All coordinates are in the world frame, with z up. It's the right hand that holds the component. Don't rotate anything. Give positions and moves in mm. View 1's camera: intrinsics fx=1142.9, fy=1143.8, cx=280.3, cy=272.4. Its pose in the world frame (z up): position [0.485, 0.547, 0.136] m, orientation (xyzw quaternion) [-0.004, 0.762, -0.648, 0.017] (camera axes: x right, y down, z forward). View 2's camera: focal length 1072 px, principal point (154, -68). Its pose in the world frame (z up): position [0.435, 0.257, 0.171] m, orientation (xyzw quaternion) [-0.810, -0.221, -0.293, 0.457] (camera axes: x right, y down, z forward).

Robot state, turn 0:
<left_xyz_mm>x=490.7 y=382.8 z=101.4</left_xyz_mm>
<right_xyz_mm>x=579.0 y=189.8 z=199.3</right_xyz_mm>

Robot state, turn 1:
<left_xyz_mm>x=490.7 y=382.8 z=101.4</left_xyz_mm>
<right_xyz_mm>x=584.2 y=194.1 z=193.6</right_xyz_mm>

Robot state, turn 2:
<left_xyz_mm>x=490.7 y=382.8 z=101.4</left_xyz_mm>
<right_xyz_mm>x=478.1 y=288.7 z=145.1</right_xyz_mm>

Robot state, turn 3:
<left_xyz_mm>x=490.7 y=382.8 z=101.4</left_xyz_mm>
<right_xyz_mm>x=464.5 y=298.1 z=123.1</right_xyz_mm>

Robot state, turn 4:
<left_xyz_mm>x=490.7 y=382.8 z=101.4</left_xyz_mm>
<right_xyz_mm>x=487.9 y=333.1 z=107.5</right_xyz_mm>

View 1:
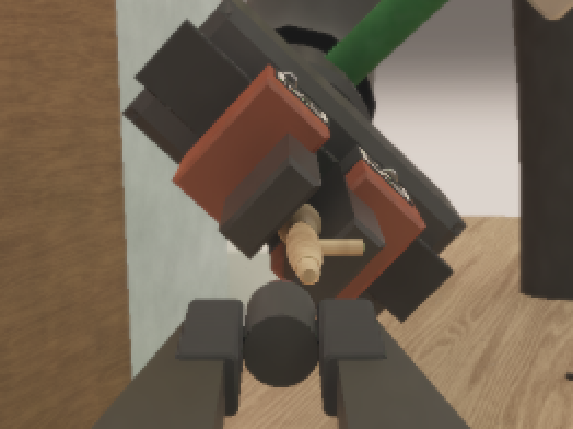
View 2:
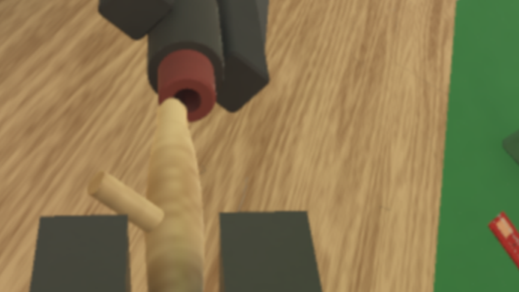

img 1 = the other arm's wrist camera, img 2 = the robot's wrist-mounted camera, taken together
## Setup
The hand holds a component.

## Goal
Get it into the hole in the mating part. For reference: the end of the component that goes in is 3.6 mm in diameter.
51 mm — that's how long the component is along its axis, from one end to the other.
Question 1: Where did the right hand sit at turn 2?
x=478.1 y=288.7 z=145.1
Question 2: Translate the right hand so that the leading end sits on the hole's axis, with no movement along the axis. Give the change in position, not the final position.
x=4.8 y=-0.1 z=-1.9
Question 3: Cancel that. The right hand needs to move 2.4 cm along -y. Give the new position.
x=487.9 y=309.1 z=107.5
